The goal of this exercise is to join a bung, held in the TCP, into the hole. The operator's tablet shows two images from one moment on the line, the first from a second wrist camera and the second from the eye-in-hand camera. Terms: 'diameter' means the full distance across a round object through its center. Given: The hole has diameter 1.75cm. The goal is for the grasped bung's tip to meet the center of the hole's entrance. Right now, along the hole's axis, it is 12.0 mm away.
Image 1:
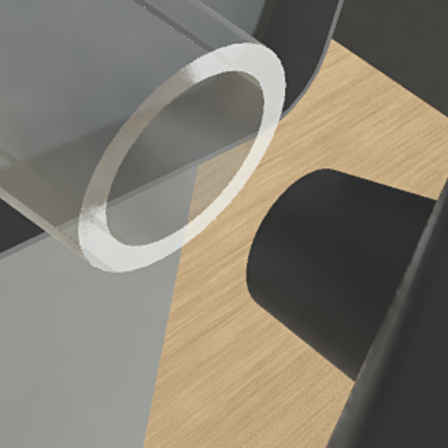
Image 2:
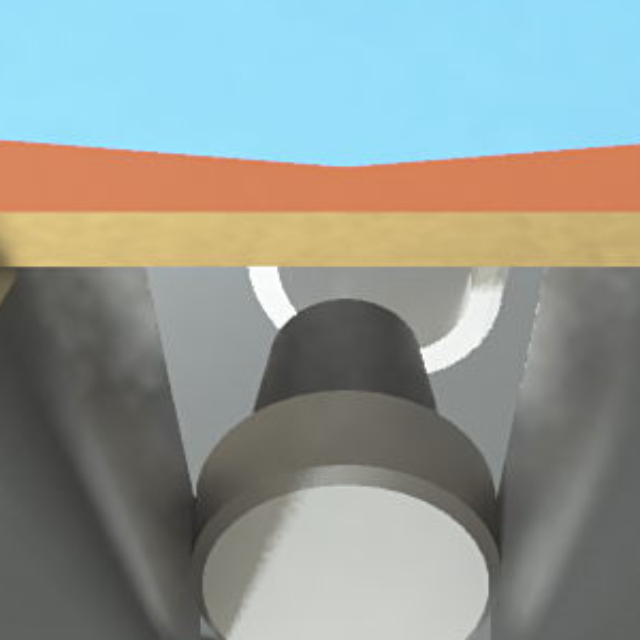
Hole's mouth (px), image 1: [189, 159]
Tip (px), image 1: [301, 238]
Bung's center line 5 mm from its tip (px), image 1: [349, 263]
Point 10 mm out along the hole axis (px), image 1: [282, 225]
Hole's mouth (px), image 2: [373, 275]
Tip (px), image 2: [345, 359]
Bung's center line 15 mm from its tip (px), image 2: [345, 481]
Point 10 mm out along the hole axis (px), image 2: [350, 345]
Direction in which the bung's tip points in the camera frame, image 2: [0.00, -0.73, 0.68]
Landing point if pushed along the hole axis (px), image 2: [373, 275]
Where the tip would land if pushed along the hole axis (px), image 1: [189, 159]
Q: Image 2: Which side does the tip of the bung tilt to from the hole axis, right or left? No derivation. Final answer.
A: Left
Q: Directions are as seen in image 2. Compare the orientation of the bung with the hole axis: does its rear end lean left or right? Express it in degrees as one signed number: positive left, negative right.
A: -11.6
